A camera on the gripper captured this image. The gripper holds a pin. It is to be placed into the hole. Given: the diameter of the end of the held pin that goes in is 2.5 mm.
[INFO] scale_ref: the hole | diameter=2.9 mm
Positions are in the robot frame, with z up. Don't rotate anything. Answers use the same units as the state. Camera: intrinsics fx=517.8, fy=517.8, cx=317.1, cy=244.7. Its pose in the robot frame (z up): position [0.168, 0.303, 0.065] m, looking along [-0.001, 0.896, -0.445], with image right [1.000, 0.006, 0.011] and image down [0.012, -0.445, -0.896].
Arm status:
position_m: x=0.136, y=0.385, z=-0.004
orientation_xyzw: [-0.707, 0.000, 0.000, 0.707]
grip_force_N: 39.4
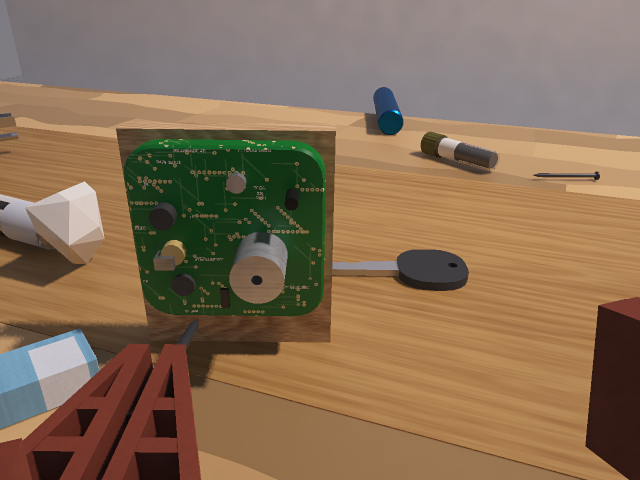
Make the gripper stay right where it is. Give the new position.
x=0.136, y=0.385, z=-0.004
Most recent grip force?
39.4 N
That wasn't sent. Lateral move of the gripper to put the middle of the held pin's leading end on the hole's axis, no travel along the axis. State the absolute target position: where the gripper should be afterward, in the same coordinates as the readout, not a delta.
x=0.150, y=0.385, z=0.001
